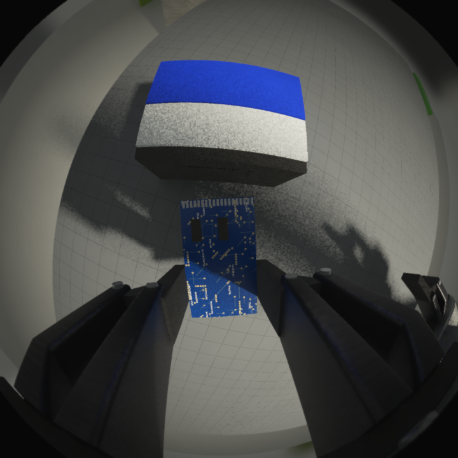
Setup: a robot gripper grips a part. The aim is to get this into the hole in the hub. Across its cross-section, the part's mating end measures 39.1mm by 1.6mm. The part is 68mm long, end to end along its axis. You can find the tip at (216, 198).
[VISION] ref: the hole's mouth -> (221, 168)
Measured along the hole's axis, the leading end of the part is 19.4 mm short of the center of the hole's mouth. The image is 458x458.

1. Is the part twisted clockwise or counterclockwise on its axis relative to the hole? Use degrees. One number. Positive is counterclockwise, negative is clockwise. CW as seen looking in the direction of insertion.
+3
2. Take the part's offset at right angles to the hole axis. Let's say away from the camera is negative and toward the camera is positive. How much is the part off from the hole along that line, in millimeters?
+10.0 mm
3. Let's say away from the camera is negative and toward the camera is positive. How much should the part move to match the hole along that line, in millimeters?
-10.0 mm
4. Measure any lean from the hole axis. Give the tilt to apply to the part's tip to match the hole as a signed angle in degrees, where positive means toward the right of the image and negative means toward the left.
+7°
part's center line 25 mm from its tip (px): (219, 245)
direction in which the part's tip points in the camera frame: [-0.05, -1.00, -0.07]
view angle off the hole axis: 74°
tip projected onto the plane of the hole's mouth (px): (219, 163)
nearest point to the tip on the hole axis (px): (218, 200)
